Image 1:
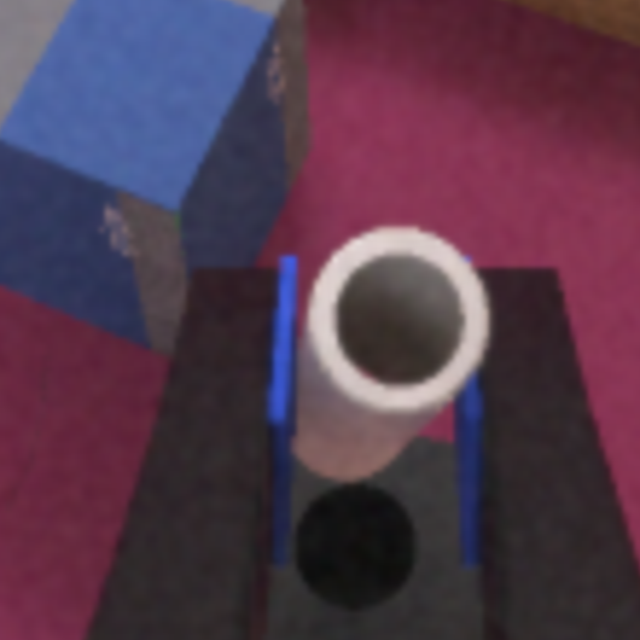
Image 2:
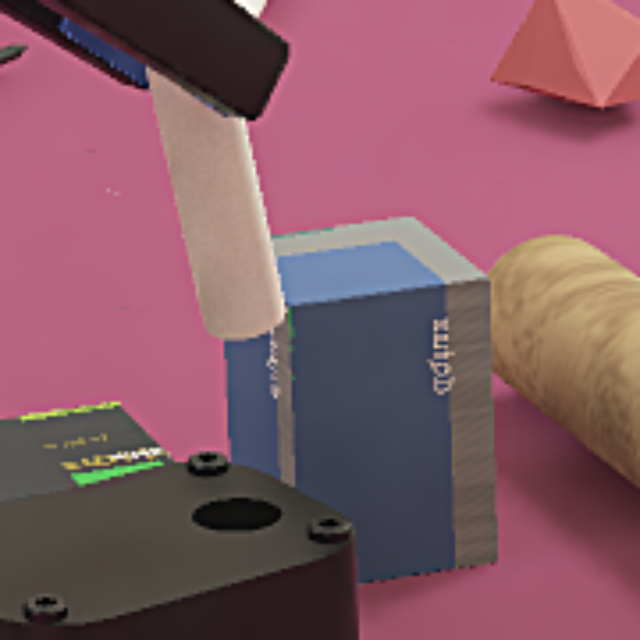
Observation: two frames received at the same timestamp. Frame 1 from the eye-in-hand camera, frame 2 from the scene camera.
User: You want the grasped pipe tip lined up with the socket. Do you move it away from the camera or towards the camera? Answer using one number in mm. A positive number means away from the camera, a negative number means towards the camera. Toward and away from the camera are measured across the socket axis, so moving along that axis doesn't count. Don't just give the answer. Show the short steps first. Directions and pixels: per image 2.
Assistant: Image 2: bottom at (244, 316), socket at (236, 515)
Image 1: bottom at (345, 413), socket at (355, 545)
Let g be the gap along the axis, d the offset away from image 2's camera, and s the offset to the right in image 2
s ≈ 2.1 mm
In image 2 it looks 25.0 mm out along the axis: 0.93 g + 0.37 d = 25.0
In image 1 it looks -0.6 mm across the axis (right is positive): -0.74 d + 0.68 s = -0.6
Solving: g = 25.8 mm, d = 2.7 mm
Answer: -2.7
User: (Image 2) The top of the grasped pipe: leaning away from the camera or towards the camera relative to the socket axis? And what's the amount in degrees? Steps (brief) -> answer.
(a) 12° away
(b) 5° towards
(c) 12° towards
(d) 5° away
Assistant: If it were straight, the grasped pipe would be seen about 71° from end-on
It's seen about 59° from end-on
Its top leans 71 - 59 = 12° towards the camera, so its bottom points away from the camera
Answer: c
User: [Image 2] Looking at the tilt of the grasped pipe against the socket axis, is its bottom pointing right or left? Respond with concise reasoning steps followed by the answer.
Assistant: Bottom at (244, 316)
30 mm back along its center line: (199, 115)
If it were straight, that would be at (234, 91)
The difference has a component of 35.8 px left
At about 7.98 px/mm, that's 35.8 / 7.98 = 4.5 mm
Its top leans asin(4.5 / 30) = 9° that way, so its bottom points right
Answer: Right
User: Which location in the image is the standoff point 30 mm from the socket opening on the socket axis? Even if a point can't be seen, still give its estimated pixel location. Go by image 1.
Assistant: (352, 436)
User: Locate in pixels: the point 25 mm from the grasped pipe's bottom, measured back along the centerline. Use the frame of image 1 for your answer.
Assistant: (362, 384)
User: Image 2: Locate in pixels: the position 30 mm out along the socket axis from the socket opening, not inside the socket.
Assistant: (227, 293)
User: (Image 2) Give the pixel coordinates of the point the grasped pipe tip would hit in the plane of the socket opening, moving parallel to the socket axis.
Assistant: (252, 506)
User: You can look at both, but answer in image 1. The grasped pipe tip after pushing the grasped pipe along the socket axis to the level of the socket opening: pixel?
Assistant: (348, 509)
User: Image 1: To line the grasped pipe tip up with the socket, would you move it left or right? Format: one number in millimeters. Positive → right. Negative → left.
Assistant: 0.5
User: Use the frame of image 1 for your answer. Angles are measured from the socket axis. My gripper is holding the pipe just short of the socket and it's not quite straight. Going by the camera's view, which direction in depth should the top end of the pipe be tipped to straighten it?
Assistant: Away from the camera
